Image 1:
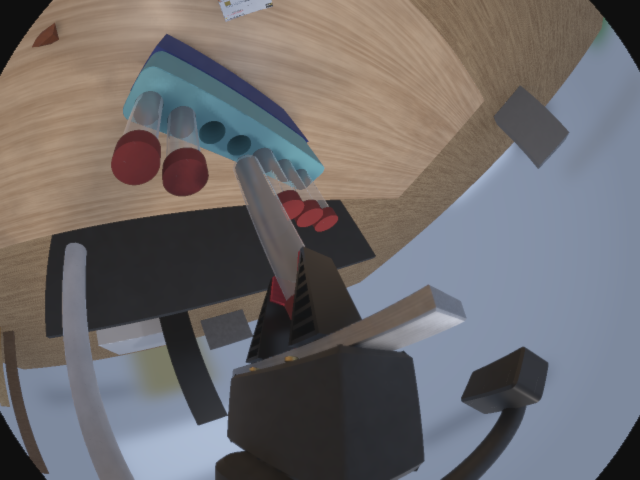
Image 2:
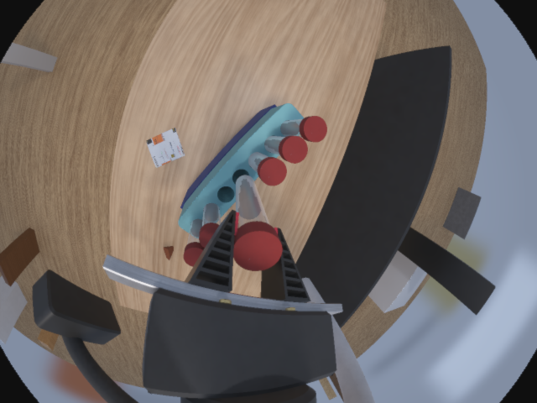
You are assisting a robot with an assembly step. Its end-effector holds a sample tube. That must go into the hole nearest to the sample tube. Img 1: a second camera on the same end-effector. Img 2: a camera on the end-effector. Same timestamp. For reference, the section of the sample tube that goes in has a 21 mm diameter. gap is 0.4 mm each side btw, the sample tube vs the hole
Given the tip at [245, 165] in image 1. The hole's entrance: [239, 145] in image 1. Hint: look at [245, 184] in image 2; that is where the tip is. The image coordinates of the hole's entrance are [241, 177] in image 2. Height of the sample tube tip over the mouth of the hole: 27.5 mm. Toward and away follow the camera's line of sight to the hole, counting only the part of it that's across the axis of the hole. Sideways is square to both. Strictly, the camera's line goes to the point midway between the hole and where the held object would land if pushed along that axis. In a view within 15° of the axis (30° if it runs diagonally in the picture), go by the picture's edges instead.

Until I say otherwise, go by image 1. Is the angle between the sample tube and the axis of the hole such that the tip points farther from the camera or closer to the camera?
Farther
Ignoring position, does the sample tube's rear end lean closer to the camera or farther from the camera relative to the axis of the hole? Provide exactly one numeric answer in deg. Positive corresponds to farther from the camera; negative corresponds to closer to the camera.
-6
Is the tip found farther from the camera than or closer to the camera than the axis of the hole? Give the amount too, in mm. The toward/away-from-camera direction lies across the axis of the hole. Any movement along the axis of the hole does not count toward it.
0 mm
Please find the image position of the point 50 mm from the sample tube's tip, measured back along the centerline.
[265, 208]
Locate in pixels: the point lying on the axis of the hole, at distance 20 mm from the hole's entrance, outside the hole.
[244, 159]
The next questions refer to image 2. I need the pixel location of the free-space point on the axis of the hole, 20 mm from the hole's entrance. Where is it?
[243, 181]
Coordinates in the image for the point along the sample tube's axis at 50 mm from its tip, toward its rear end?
[247, 200]
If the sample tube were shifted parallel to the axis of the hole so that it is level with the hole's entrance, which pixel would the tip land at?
[241, 178]
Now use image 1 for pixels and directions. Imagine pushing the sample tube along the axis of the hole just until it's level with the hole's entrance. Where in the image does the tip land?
[238, 146]
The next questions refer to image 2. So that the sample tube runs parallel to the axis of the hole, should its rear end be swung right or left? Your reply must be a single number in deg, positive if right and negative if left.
6
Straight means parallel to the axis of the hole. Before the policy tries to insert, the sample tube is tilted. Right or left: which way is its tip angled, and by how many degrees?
Right, 6 degrees
